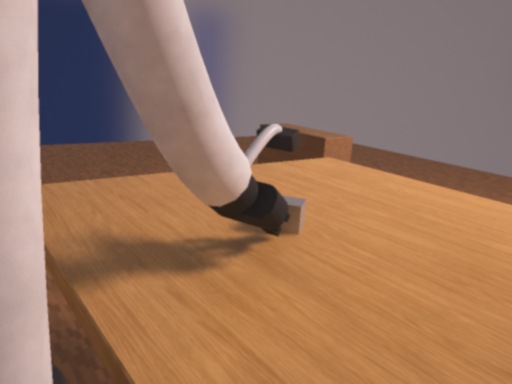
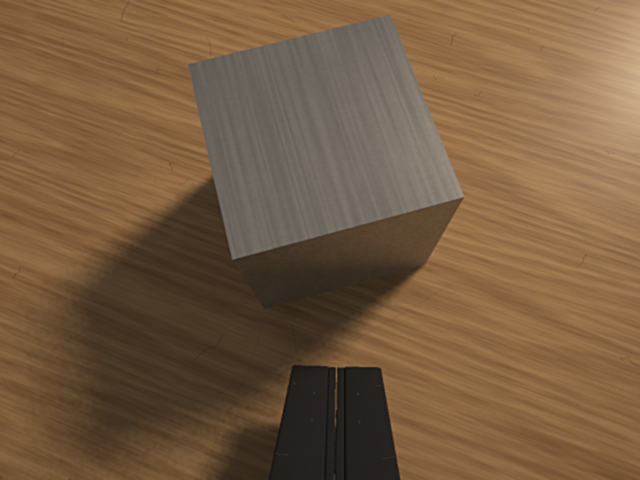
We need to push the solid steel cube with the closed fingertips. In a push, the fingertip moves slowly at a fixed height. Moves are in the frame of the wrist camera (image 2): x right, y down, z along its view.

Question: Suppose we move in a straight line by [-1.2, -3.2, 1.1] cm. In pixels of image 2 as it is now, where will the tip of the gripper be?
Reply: [287, 248]

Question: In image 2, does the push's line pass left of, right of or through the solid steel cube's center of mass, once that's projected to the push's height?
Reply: Left of it

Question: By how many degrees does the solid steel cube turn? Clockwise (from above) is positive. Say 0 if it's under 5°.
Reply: 20
